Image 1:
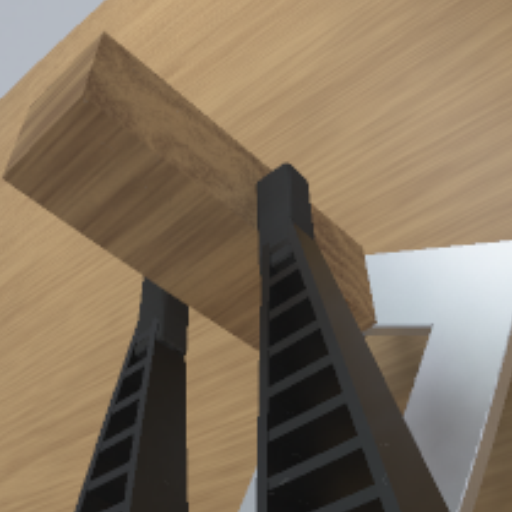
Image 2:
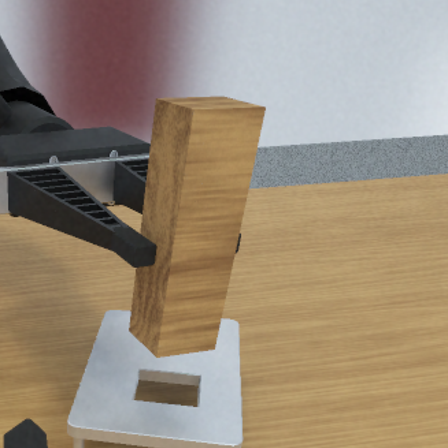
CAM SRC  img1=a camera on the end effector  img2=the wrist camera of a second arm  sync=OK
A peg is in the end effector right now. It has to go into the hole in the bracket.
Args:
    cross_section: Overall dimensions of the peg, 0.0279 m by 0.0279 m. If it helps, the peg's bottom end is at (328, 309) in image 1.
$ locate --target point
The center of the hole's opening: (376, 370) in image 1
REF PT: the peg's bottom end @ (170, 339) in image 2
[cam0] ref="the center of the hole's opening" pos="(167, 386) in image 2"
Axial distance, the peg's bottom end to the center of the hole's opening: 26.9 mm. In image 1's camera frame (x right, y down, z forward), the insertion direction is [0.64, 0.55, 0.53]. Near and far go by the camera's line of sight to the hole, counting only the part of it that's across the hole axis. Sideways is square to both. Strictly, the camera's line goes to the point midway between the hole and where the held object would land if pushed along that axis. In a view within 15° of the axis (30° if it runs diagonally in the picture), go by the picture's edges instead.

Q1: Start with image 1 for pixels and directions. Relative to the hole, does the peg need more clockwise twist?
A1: Yes.
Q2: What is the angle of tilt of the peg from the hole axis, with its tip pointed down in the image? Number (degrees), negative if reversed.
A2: -2
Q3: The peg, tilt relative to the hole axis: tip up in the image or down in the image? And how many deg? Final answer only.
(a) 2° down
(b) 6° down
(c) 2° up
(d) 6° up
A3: c
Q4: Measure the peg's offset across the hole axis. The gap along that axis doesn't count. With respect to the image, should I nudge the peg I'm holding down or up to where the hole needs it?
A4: down
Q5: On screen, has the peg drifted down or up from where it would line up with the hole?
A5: Up
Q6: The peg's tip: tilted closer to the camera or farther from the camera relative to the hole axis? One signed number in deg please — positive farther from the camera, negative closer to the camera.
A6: -1
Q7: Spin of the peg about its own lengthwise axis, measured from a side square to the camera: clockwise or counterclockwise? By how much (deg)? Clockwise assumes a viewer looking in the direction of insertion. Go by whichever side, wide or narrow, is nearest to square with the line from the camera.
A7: Clockwise, 32°
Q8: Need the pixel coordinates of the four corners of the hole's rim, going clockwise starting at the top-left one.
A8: (354, 326), (431, 325), (400, 421), (322, 413)
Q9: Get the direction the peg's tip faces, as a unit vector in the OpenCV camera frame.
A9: [0.67, 0.53, 0.52]
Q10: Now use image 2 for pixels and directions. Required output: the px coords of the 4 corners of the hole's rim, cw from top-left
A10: (139, 368), (200, 374), (198, 406), (133, 399)
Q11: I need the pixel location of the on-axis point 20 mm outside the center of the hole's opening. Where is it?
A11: (172, 348)
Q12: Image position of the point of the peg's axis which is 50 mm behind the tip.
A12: (189, 223)
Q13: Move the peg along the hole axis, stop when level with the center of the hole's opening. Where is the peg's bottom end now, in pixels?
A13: (163, 392)
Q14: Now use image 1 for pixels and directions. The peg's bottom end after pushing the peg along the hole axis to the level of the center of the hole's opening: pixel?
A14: (385, 354)
